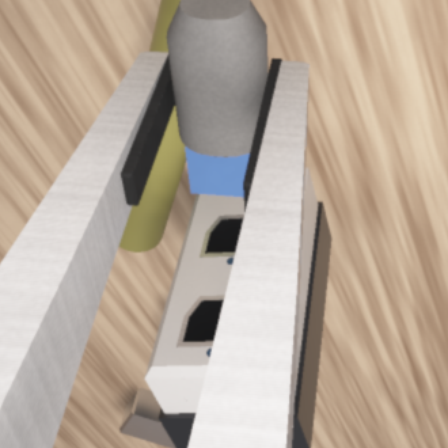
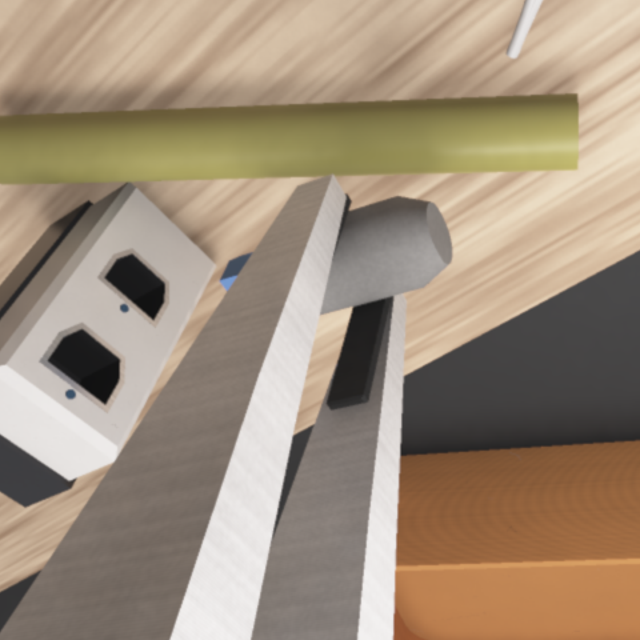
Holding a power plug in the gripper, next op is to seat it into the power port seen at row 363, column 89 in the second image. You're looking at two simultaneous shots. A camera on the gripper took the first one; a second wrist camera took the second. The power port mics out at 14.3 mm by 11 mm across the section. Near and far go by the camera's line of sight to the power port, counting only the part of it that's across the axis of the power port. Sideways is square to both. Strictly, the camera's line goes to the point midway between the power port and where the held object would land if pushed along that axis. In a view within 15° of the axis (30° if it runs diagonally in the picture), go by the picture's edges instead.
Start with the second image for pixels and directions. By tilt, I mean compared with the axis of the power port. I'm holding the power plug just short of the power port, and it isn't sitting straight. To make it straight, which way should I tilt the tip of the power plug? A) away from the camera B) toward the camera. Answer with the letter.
A

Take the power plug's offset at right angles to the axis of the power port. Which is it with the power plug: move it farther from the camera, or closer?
Move it closer to the camera, 15.5 mm.

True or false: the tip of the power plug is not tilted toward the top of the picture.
False
